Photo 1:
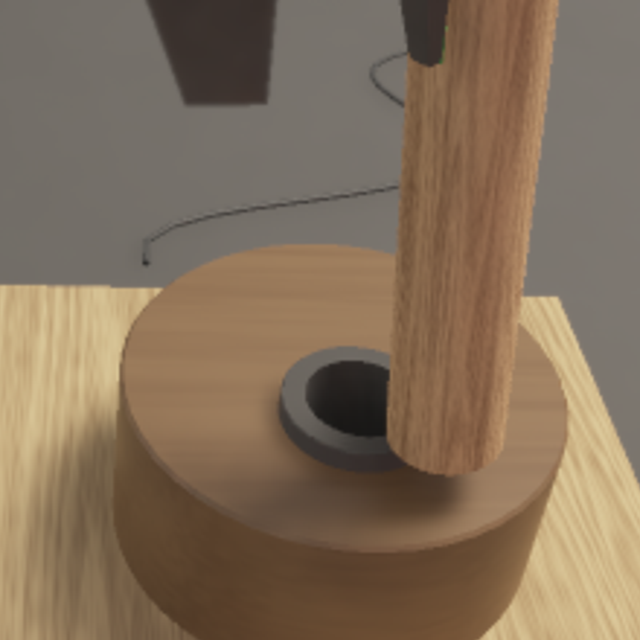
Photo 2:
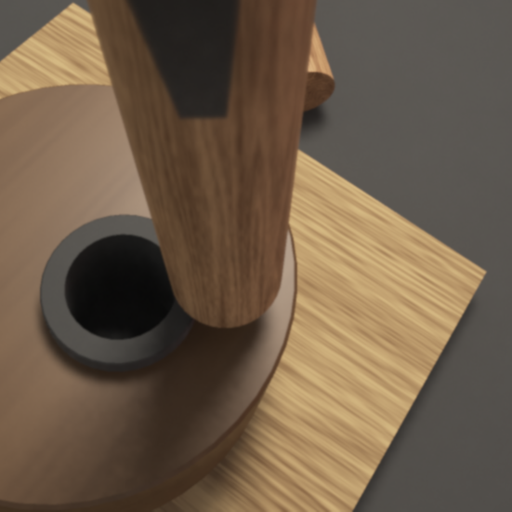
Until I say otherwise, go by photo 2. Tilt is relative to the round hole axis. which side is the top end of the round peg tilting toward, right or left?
left
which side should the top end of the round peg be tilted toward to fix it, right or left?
right
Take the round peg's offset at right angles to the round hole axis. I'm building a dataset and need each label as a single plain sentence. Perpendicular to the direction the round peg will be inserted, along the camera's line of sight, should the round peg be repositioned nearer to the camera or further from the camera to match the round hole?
It should be repositioned nearer to the camera.
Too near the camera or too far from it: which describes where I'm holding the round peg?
Too far from it.
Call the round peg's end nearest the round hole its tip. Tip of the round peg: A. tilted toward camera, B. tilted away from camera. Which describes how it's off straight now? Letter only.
B
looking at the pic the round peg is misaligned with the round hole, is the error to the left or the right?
to the right
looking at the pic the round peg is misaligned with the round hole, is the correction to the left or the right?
to the left
